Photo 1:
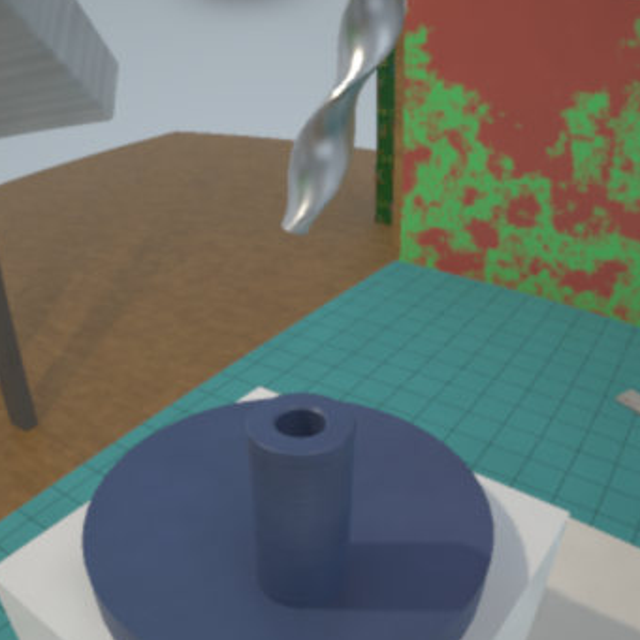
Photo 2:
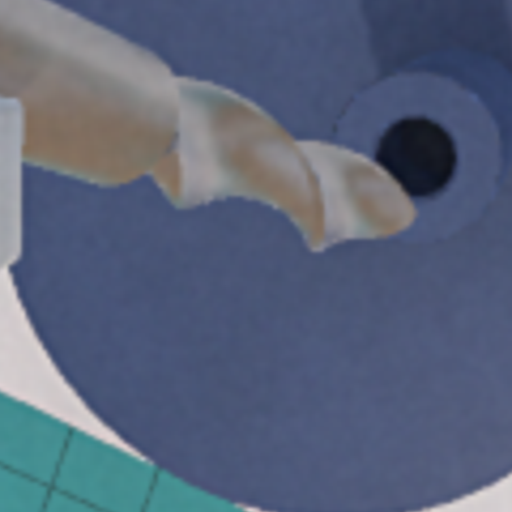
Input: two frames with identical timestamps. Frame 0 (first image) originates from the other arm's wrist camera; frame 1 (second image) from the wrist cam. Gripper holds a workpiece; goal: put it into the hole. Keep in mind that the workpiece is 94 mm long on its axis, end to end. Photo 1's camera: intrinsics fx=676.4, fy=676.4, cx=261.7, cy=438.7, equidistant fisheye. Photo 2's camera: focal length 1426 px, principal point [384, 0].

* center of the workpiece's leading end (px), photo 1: [294, 228]
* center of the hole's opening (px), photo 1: [300, 420]
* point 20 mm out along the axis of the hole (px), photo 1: [299, 342]
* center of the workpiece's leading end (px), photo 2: [369, 215]
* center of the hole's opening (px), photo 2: [415, 157]
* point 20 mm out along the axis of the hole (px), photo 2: [391, 179]
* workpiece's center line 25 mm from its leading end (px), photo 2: [271, 176]
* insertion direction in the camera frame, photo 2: [0.17, -0.03, 0.98]
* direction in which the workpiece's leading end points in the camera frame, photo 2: [0.37, 0.29, 0.88]
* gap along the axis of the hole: 46 mm
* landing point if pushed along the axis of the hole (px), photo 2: [428, 157]
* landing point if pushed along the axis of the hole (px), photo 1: [298, 425]
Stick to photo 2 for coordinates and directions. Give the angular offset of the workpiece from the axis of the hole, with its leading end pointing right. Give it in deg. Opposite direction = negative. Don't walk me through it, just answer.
12
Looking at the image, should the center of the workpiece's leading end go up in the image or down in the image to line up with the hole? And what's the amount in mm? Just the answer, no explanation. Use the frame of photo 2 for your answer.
0 mm
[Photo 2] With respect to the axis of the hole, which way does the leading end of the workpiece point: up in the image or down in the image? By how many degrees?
18° down
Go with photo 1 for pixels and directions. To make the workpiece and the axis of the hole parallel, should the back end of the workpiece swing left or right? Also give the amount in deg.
21° left
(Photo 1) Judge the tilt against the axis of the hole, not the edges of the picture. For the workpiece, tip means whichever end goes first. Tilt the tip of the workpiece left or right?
Right
